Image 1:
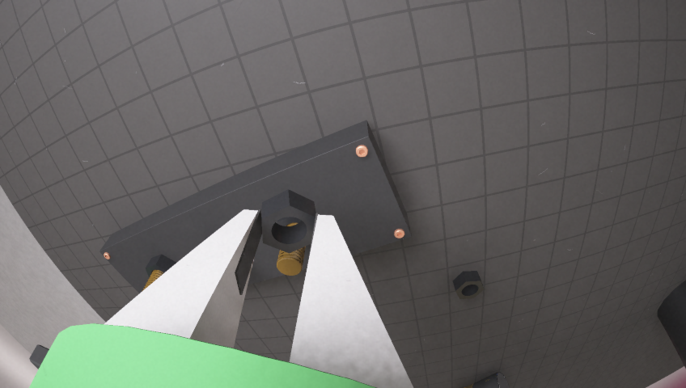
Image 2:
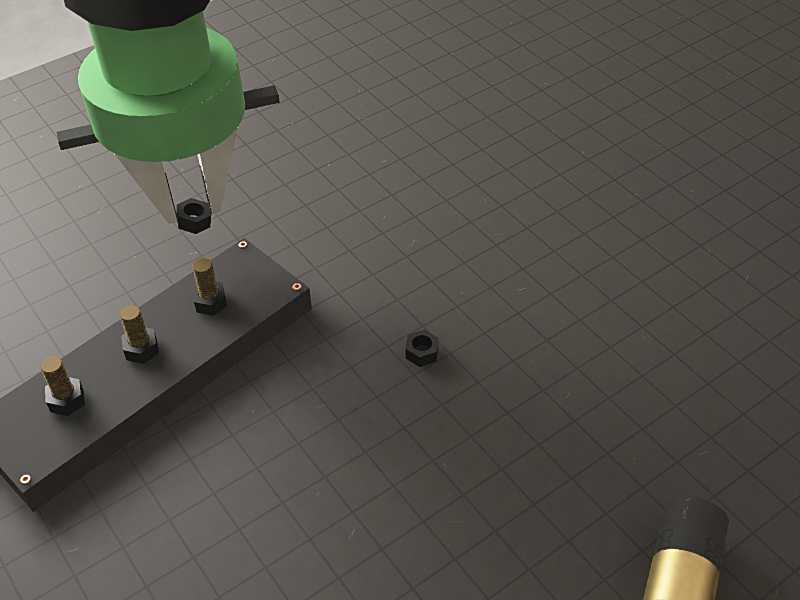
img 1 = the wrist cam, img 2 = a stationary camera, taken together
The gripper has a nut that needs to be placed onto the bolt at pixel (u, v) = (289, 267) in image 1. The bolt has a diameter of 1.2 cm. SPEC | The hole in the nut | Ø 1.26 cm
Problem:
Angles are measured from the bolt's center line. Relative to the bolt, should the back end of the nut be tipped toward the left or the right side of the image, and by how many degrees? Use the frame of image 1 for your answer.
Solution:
Toward the left side, 11 degrees

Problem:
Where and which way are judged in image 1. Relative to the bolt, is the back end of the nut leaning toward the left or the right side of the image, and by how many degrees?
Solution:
Toward the right side, 11 degrees

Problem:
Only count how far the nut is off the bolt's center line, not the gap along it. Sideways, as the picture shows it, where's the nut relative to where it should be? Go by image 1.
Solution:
Too far left

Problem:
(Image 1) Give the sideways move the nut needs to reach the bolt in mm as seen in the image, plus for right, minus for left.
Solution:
+5.2 mm

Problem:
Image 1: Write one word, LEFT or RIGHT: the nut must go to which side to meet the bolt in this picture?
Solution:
RIGHT

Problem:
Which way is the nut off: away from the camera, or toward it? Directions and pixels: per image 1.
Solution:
toward

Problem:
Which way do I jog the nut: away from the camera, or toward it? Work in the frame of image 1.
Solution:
away
